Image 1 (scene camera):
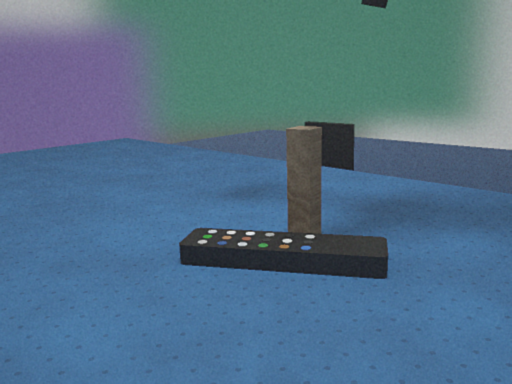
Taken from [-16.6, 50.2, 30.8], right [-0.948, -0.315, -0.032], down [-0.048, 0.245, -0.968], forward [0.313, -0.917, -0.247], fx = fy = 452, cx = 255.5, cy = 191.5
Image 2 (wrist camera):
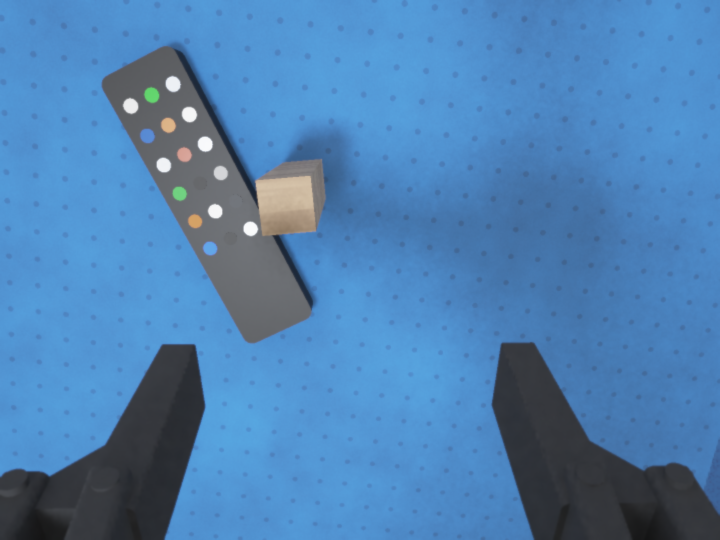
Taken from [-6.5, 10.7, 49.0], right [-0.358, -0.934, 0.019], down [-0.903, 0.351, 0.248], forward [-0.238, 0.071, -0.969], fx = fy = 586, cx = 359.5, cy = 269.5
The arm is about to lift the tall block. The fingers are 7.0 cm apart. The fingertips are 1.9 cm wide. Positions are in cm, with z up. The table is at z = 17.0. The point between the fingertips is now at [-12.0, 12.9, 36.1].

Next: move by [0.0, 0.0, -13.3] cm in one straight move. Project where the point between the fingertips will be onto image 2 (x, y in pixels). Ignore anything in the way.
[348, 253]

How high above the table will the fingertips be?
5.8 cm

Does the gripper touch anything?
No.

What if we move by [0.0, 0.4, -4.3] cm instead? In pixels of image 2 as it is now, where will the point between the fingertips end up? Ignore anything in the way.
[336, 322]

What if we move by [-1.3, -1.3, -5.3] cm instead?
[400, 327]

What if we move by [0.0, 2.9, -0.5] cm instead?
[239, 408]

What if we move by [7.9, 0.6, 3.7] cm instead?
[112, 27]
